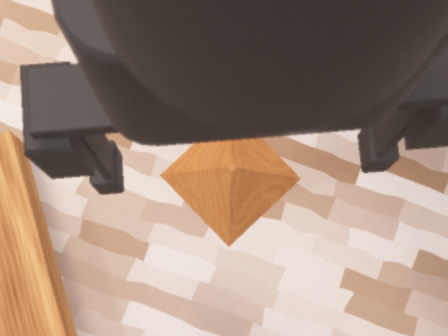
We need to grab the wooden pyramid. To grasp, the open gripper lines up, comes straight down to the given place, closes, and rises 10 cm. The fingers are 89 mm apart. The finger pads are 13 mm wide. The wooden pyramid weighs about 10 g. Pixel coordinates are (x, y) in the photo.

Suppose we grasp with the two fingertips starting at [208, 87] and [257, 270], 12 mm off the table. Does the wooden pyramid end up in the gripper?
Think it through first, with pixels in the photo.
Way in: clear.
The fingers overlap it by 9 mm from their tips.
They meet a corner or a slope.
That's too steep for friction to hold.
Answer: No.
